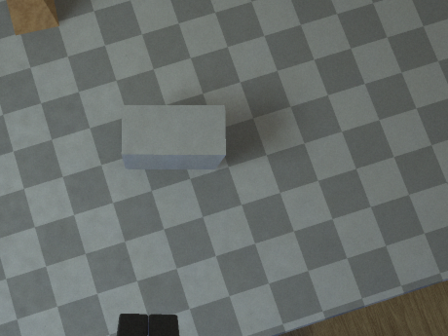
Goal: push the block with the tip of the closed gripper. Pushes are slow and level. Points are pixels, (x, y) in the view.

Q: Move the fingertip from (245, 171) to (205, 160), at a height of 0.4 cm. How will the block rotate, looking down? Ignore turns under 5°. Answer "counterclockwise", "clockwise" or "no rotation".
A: no rotation
